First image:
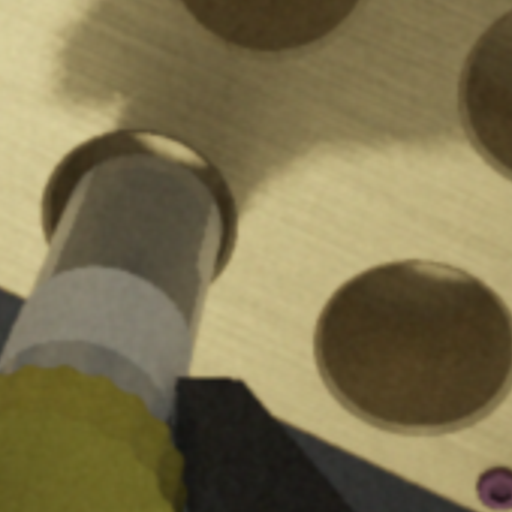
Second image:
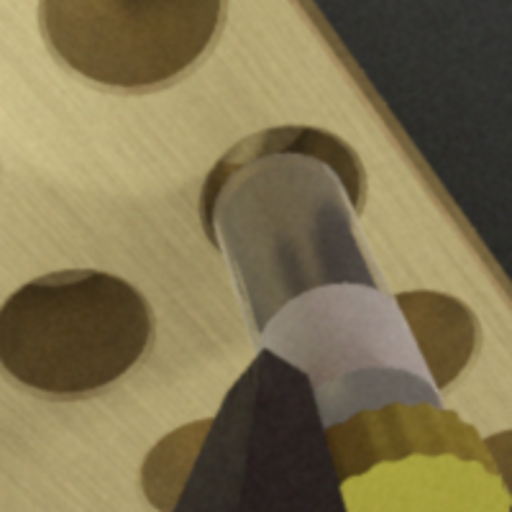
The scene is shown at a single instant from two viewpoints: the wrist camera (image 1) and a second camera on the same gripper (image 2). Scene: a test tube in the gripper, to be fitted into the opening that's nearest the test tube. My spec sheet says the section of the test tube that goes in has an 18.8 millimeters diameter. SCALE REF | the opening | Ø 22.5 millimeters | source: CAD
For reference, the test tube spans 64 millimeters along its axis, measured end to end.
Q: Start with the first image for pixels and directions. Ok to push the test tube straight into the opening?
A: Yes. It's lined up and straight, so push it straight in.
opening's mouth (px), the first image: (137, 220)
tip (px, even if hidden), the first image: (144, 221)
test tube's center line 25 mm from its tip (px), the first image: (112, 318)
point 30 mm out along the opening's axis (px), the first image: (98, 338)
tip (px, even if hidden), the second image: (278, 206)
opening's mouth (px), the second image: (284, 199)
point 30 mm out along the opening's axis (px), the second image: (335, 329)
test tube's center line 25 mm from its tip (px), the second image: (319, 314)
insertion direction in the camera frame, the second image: [-0.20, -0.54, 0.82]
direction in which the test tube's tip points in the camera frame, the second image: [-0.20, -0.54, 0.82]
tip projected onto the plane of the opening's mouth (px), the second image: (275, 200)
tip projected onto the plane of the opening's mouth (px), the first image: (146, 216)
